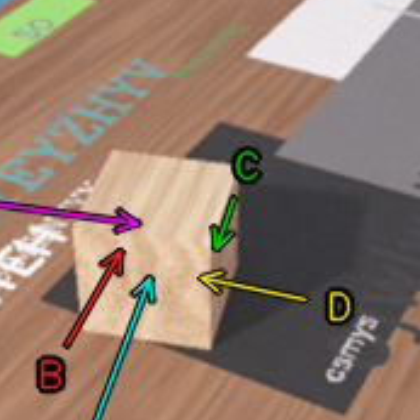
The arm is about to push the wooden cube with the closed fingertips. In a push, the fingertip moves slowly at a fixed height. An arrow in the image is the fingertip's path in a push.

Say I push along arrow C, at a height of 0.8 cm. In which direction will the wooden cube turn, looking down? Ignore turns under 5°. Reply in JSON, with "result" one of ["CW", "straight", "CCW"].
{"result": "CW"}
